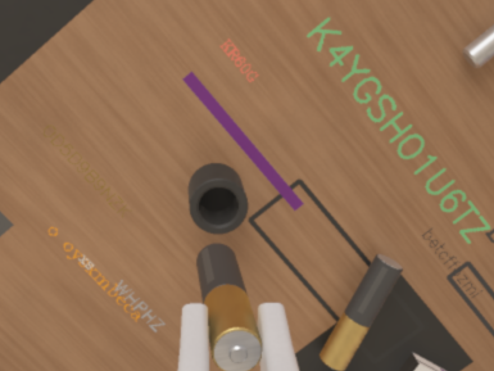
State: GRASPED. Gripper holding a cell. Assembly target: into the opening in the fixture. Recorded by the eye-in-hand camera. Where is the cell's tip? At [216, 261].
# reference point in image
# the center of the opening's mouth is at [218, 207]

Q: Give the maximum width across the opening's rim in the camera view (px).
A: 40
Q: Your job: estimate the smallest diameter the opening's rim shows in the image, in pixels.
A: 38
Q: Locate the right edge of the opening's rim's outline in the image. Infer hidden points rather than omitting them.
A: [238, 203]
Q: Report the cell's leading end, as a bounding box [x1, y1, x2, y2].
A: [196, 243, 235, 278]
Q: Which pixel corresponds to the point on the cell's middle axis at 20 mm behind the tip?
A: [224, 296]
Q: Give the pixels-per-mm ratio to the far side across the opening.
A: 2.9
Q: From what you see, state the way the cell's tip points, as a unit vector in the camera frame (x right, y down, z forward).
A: [-0.08, -0.29, 0.96]
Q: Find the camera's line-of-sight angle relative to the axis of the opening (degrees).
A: 20
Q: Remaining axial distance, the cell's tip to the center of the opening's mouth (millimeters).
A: 42.2 mm
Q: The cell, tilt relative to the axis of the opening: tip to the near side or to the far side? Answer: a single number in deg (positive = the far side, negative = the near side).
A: -1
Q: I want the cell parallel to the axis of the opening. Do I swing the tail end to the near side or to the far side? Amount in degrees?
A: 1° to the near side
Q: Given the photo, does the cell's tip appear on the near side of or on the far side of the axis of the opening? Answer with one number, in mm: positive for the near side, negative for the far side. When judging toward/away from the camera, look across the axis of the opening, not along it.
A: 0.6
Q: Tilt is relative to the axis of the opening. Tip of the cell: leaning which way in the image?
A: Left
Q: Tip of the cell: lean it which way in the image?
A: Right
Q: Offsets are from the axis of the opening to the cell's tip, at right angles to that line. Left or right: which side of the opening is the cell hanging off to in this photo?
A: left
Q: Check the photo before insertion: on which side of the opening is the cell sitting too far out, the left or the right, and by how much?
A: The left, 3.4 mm
